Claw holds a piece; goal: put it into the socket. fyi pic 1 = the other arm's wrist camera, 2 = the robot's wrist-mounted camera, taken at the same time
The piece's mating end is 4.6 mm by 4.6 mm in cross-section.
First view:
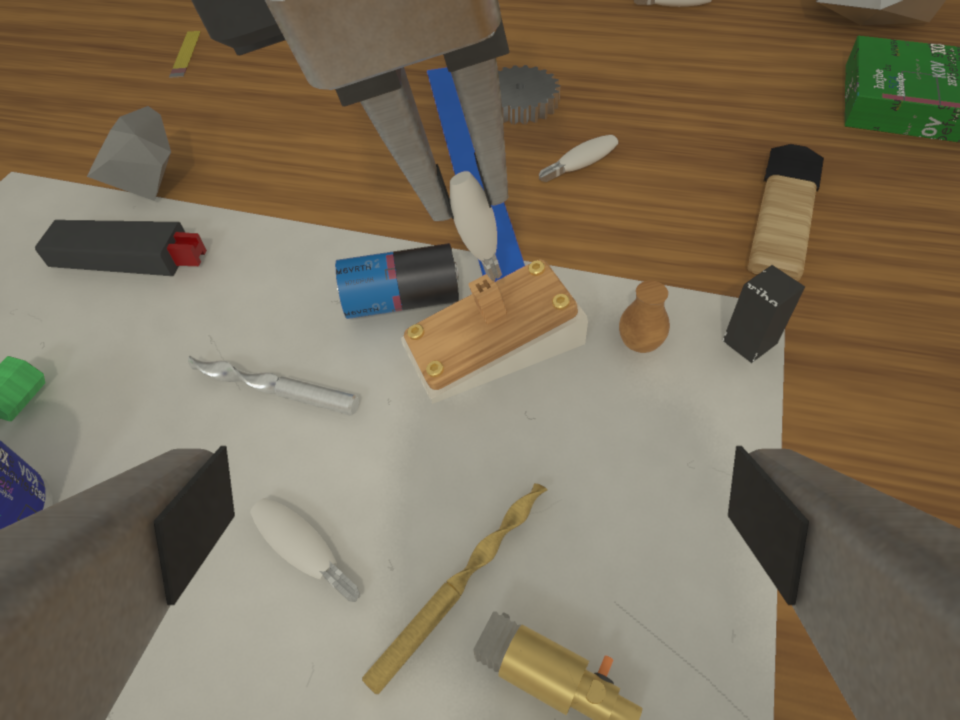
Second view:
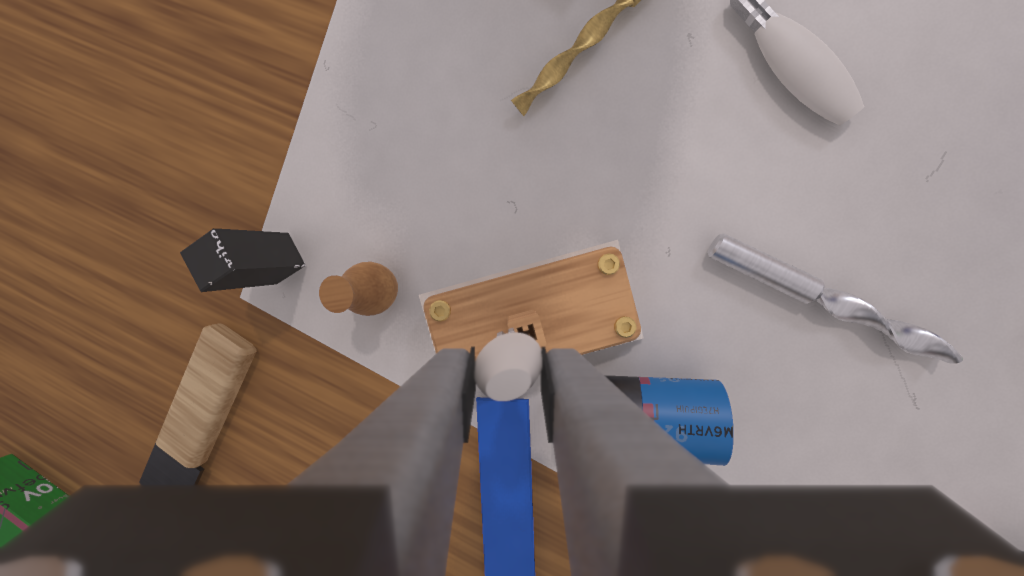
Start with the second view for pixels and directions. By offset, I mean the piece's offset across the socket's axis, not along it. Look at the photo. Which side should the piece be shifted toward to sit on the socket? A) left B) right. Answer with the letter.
B
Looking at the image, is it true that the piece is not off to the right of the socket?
Yes
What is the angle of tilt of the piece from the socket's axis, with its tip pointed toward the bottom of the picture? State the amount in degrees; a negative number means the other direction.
0
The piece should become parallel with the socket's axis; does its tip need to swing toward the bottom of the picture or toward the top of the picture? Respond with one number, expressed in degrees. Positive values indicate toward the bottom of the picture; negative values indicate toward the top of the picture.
0
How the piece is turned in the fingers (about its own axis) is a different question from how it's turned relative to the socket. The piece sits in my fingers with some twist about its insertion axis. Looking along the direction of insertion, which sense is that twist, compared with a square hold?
Counterclockwise
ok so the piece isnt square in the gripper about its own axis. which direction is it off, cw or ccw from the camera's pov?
ccw
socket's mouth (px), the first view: [483, 285]
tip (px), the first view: [495, 277]
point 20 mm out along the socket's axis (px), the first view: [470, 252]
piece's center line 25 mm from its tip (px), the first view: [479, 233]
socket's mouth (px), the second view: [527, 333]
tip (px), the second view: [508, 336]
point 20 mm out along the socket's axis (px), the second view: [530, 346]
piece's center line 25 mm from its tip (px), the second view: [508, 353]
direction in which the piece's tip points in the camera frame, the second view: [0.00, -0.04, 1.00]
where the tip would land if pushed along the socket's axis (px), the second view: [508, 335]
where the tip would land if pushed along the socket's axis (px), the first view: [496, 281]
